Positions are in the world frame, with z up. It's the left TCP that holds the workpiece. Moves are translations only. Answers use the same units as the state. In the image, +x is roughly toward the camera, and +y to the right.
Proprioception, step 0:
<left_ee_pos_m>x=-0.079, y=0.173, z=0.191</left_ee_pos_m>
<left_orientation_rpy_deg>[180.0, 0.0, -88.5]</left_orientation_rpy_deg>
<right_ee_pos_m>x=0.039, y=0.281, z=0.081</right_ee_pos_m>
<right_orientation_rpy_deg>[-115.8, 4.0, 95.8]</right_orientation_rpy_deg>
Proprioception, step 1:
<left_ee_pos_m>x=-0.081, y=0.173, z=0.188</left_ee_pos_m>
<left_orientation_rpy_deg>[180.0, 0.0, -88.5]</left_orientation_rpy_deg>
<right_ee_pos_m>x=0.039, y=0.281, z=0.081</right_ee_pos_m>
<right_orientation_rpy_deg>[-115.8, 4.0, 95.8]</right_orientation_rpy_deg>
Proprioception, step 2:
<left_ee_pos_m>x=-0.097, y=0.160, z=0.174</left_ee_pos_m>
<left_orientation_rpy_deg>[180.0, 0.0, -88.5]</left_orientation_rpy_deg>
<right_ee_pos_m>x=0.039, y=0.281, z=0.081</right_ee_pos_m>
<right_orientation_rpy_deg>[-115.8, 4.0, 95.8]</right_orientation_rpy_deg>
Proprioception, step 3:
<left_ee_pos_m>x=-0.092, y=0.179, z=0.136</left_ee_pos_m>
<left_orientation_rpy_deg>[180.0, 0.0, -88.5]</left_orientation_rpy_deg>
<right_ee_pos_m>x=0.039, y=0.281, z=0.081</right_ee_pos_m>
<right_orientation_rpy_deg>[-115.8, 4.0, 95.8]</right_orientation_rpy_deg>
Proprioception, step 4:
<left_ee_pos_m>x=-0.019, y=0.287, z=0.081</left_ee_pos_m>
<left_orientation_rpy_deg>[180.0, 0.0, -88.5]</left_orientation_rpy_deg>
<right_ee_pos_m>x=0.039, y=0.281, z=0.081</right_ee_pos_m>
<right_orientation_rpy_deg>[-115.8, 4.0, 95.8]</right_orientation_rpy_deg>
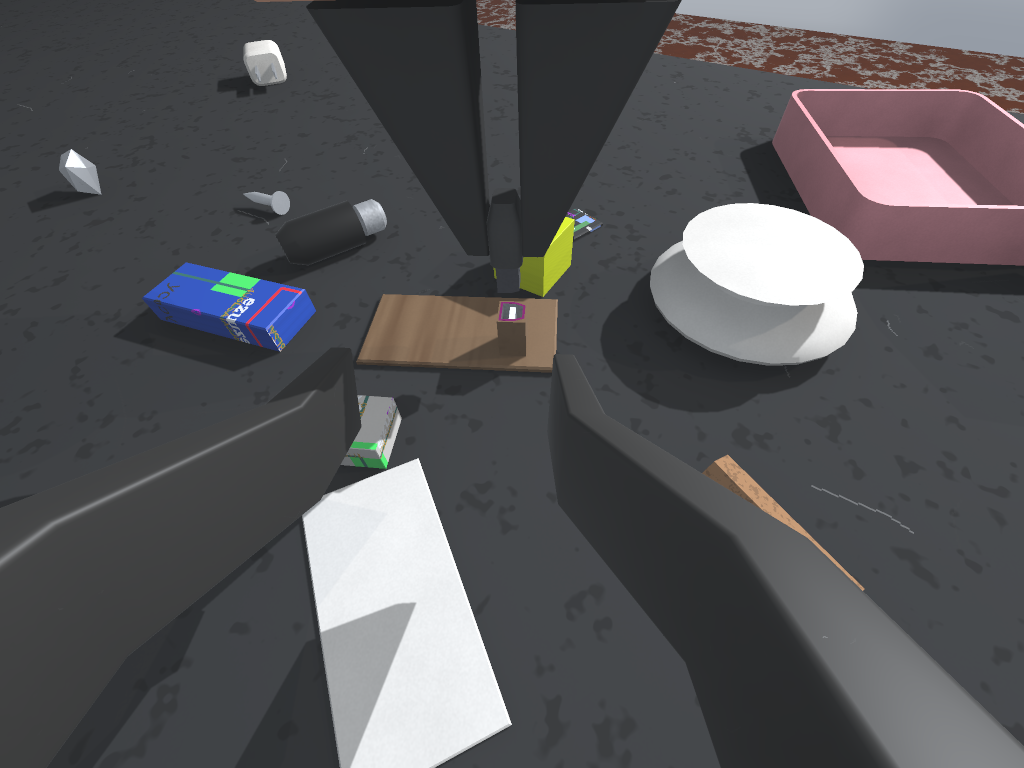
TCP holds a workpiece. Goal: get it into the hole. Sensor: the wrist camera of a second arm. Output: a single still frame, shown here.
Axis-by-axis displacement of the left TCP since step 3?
x=0.073, y=0.108, z=-0.055
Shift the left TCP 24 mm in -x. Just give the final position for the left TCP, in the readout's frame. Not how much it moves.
x=-0.043, y=0.287, z=0.081
